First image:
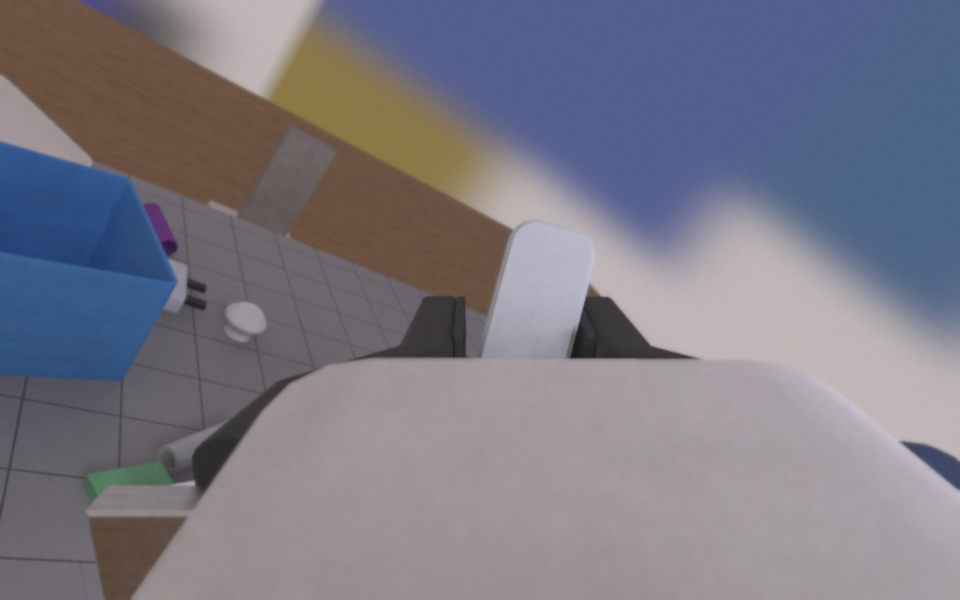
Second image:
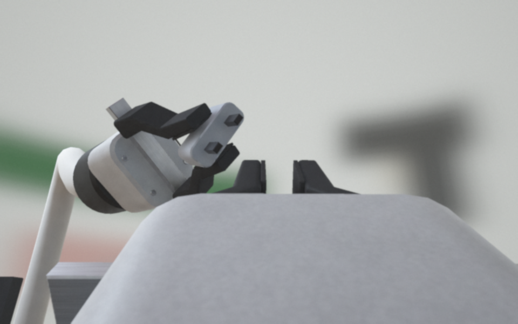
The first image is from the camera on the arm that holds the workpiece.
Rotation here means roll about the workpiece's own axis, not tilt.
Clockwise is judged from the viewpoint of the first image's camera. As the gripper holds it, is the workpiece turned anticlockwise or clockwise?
clockwise
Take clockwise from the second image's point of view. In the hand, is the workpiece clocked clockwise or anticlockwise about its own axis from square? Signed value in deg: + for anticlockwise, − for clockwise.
15
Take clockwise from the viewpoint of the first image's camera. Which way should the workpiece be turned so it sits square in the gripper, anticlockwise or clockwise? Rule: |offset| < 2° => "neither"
anticlockwise
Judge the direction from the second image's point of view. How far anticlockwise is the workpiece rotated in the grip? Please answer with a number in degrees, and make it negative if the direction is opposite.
15
